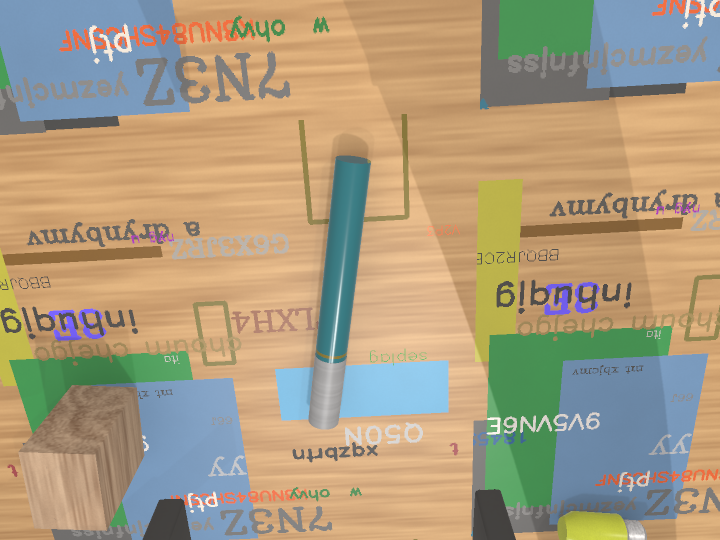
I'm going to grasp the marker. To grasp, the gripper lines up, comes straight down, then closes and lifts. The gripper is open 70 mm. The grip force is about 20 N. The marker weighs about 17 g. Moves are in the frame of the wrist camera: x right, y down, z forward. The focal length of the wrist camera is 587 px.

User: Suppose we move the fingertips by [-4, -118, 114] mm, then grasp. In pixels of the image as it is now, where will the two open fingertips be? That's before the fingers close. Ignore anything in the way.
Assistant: [254, 147] and [413, 142]

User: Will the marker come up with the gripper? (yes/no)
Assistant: yes

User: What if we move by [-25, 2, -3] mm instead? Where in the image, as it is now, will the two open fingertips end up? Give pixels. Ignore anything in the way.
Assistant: [86, 538] and [373, 529]

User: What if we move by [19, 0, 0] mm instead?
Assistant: [267, 526] and [549, 518]

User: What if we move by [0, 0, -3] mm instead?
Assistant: [188, 531] and [474, 522]

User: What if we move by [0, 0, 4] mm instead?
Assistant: [195, 520] and [469, 512]

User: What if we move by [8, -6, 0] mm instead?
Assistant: [224, 504] and [506, 495]
